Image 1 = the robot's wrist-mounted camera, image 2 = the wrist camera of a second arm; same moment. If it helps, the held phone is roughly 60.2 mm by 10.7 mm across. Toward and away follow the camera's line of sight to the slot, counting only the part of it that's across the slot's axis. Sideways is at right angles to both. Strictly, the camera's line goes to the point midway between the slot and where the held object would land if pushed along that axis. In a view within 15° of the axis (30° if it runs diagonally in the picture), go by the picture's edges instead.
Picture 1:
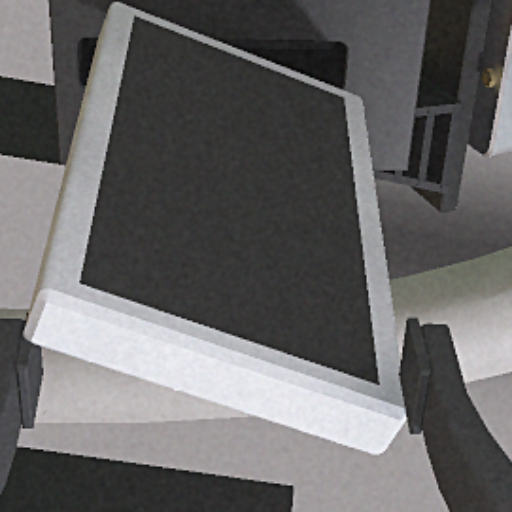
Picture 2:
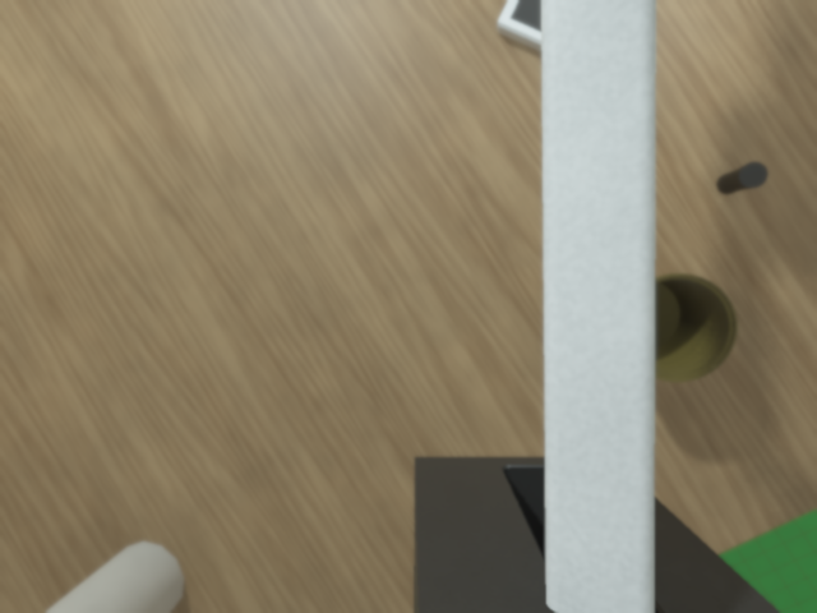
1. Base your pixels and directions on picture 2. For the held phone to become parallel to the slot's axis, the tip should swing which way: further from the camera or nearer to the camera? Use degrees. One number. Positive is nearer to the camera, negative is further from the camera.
-1

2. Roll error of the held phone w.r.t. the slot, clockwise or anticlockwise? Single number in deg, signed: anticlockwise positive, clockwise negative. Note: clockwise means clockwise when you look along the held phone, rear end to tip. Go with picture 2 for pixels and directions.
-21

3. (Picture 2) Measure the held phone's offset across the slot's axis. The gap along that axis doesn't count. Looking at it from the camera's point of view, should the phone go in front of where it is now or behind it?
behind

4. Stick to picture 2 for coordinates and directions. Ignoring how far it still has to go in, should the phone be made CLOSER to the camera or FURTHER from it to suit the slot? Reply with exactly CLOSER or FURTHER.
FURTHER

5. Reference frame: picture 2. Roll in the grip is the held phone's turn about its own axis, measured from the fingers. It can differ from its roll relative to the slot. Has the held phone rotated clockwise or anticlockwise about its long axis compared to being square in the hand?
clockwise

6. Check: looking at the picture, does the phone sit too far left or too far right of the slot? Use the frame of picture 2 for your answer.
Too far right

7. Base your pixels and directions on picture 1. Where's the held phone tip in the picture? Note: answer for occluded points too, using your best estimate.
[232, 68]

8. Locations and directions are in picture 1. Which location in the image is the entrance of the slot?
[211, 65]

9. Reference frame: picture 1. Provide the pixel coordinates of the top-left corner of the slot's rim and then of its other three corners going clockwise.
[76, 38], [347, 42], [343, 92], [79, 87]

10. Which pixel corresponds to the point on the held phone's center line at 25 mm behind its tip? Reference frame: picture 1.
[230, 121]

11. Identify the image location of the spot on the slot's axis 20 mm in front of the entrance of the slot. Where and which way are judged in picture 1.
[210, 104]

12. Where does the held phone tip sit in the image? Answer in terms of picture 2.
[598, 507]

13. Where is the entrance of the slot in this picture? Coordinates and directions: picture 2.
[570, 536]

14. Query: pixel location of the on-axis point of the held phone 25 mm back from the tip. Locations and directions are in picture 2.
[597, 352]

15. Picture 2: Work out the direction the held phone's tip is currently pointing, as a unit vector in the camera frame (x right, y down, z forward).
[0.02, 1.00, 0.05]

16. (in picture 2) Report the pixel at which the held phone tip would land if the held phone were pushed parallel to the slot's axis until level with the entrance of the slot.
[597, 552]

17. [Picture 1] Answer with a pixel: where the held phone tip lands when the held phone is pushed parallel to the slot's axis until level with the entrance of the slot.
[232, 54]

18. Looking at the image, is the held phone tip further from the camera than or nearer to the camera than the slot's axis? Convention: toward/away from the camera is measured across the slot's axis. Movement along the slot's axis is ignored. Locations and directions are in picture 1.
nearer

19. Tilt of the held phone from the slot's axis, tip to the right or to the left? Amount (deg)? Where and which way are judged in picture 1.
1° right
